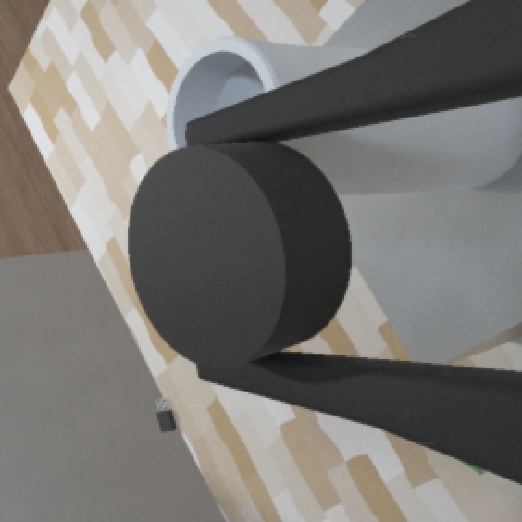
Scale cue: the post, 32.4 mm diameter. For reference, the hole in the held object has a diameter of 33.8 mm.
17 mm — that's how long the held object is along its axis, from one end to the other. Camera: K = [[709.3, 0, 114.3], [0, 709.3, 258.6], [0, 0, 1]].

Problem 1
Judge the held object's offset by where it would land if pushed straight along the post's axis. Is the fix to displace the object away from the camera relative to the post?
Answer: Yes

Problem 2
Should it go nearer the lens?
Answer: No

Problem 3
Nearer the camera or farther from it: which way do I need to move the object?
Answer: Farther from it.

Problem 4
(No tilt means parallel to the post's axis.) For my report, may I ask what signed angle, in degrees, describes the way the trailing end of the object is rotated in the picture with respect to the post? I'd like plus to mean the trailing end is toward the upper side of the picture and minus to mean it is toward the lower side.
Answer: -3°

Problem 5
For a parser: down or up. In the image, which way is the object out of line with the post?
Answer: down

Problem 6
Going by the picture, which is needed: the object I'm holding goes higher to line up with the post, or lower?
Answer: higher

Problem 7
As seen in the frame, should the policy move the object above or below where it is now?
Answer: Above
